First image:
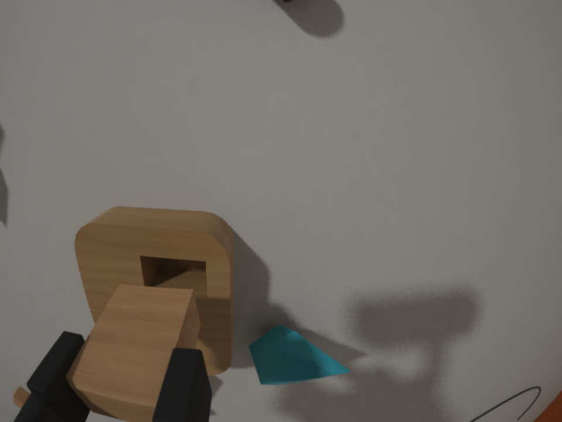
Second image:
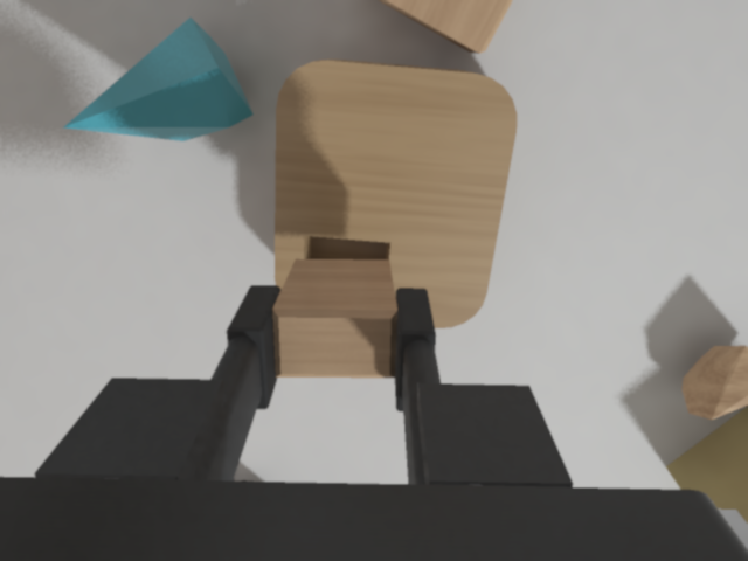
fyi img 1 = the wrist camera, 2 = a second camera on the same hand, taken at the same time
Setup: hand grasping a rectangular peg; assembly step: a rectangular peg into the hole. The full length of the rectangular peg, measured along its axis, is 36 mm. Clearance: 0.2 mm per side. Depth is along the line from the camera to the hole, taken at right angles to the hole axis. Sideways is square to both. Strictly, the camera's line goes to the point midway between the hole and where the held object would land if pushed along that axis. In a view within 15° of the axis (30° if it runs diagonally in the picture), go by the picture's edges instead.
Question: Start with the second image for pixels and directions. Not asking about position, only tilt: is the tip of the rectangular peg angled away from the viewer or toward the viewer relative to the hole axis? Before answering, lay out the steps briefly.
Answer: If it were straight, the rectangular peg would be seen about 24° from end-on
It's seen about 18° from end-on
Its back end leans 24 - 18 = 6° toward the viewer, so its tip points away from the viewer
Answer: Away
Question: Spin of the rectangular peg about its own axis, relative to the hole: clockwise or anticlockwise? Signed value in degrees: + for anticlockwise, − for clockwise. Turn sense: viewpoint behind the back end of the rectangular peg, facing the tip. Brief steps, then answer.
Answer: Across its tip, its midline runs from (301, 284) to (383, 285)
Matched to the hole, that would run from (301, 282) to (383, 288)
So it's rolled about 4° anticlockwise
Answer: 4
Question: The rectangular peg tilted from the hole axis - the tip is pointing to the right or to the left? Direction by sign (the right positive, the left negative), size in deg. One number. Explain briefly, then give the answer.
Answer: Tip at (342, 285)
30 mm back along its center line: (336, 333)
If it were straight, that would be at (333, 346)
The difference has a component of 1.3 px to the right
At about 5.1 px/mm, that's 1.3 / 5.1 = 0.3 mm
Its back end leans asin(0.3 / 30) = 1° that way, so its tip points to the left
Answer: -1
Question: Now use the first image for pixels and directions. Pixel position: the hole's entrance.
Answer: (173, 277)
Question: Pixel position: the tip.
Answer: (161, 302)
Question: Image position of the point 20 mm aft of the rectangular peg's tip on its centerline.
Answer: (139, 355)
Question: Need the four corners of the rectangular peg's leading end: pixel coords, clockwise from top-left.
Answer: (125, 285), (190, 289), (196, 319), (136, 313)
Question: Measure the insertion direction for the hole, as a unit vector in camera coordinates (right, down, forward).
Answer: [-0.08, -0.30, 0.95]
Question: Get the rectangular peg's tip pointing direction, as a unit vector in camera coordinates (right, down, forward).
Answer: [-0.05, -0.40, 0.92]
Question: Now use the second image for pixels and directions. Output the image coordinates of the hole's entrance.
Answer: (346, 263)
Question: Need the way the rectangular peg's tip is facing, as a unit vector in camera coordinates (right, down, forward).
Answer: [-0.02, -0.31, 0.95]
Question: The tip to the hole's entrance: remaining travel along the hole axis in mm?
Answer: 14.7 mm
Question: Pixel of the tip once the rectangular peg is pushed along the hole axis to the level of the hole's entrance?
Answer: (346, 263)
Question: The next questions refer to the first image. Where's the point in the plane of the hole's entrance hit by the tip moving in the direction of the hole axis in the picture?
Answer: (173, 277)
